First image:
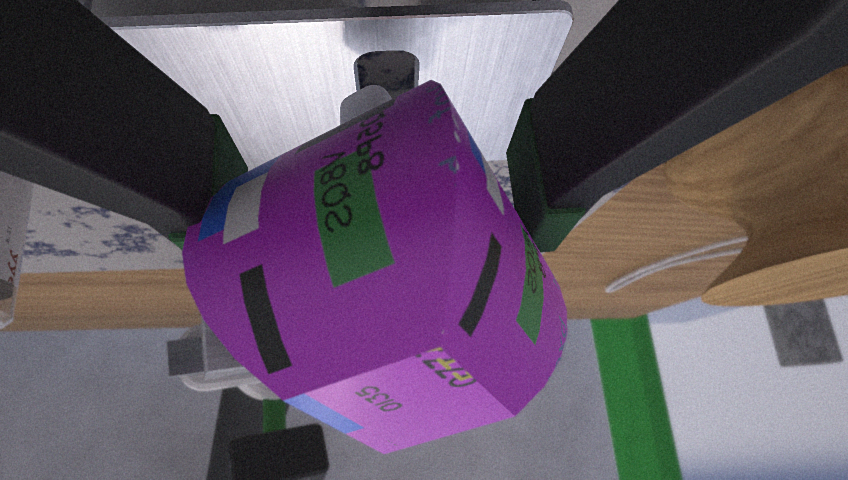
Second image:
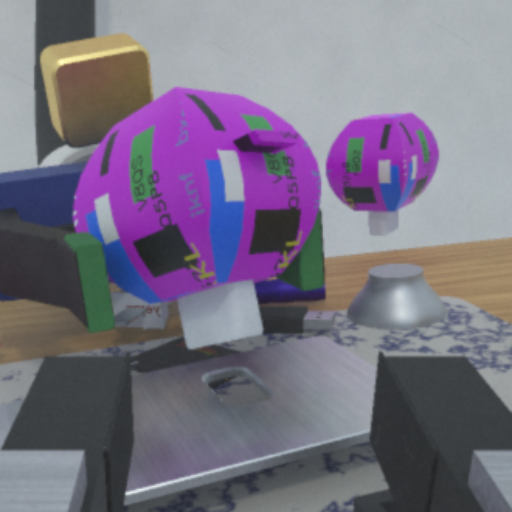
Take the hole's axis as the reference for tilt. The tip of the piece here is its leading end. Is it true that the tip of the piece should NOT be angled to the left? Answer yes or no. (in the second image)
no
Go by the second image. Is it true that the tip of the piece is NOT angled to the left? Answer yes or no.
yes
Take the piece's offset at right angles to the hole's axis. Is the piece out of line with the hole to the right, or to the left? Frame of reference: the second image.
left
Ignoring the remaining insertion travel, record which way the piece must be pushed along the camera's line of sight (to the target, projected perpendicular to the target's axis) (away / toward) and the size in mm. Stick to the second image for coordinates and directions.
Toward, 2.7 mm
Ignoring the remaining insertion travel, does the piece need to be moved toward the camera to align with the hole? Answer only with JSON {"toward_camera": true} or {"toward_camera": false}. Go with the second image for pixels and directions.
{"toward_camera": true}
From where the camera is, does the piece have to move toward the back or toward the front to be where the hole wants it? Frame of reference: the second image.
front
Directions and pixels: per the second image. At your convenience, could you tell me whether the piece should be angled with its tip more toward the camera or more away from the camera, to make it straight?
Away
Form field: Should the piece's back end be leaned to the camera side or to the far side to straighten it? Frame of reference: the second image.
The back end should be leaned 20° to the camera side.
